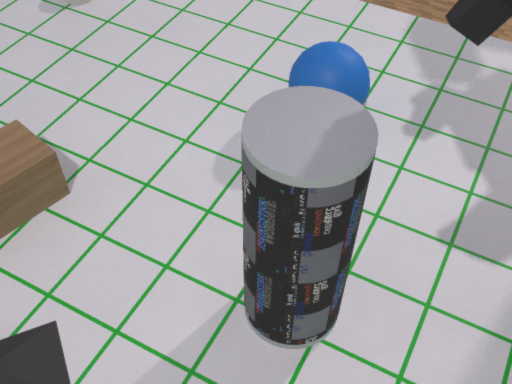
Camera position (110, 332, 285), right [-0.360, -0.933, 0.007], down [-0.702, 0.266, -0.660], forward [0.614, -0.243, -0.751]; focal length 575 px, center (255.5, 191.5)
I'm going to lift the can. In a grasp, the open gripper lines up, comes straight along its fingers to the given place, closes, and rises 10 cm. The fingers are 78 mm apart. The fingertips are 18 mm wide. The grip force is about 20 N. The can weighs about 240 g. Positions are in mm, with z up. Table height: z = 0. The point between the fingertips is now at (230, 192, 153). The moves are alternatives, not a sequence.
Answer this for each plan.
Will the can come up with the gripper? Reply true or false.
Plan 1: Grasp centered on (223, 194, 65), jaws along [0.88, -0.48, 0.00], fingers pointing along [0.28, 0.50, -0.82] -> false
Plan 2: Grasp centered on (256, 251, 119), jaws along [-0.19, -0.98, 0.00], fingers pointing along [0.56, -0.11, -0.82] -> true
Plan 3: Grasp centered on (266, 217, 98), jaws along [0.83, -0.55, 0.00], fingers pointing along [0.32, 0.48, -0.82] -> false
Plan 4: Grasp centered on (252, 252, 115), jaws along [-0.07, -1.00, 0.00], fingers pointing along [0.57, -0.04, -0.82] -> true
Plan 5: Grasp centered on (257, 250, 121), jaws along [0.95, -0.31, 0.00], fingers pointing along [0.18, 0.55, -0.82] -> true
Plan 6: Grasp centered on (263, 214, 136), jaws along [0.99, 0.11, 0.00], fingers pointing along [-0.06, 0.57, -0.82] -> false
